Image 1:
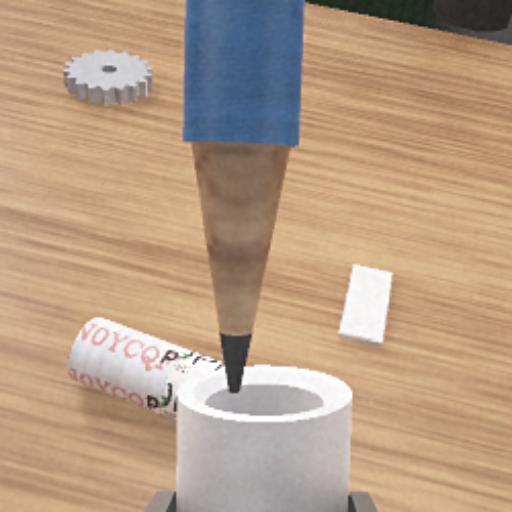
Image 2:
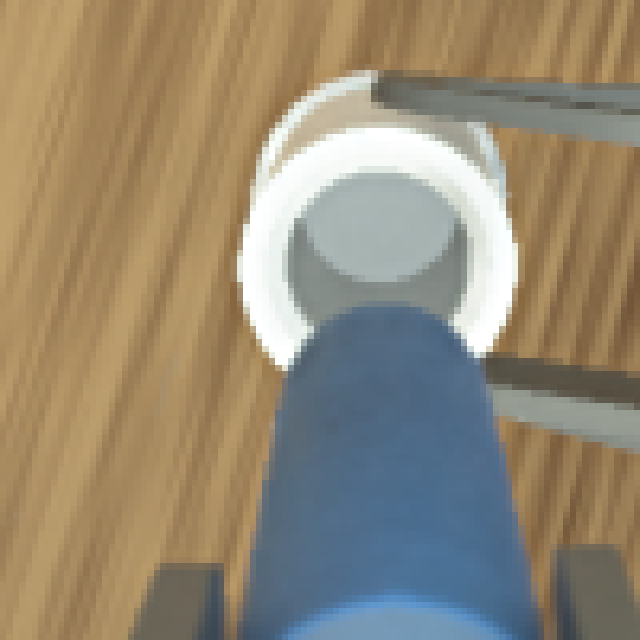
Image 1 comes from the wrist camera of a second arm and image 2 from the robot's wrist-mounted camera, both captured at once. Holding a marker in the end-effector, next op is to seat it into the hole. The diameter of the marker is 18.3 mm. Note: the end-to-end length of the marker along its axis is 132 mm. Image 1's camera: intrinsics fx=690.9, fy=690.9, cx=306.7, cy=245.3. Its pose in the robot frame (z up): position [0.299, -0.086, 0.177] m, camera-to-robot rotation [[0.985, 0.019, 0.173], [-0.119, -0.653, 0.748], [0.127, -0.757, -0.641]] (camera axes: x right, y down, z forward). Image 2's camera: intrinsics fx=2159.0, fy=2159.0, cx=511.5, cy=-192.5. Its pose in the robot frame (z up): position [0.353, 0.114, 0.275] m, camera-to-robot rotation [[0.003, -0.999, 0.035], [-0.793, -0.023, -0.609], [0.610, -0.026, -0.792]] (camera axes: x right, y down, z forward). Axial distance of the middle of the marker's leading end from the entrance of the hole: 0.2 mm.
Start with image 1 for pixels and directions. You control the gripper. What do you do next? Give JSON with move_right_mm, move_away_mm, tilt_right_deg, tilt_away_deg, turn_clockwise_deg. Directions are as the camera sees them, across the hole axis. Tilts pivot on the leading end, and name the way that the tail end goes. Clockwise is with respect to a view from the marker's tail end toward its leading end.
{"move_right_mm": 5.1, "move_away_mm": 0.9, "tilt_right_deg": -1, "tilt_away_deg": 0, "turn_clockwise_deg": 0}
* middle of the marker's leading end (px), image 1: (234, 391)
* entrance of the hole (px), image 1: (265, 390)
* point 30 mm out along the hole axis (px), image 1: (268, 210)
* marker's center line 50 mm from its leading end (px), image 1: (243, 82)
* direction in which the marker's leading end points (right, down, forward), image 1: [-0.04, 0.99, 0.12]
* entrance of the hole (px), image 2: (378, 266)
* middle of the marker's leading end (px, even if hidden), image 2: (382, 315)
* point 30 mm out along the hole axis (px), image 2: (376, 328)
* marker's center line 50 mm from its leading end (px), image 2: (385, 437)
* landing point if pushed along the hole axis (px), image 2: (382, 315)
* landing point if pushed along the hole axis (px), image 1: (234, 392)
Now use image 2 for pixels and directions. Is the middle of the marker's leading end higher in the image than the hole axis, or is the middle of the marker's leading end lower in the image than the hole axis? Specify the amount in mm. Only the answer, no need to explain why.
lower, 5.2 mm
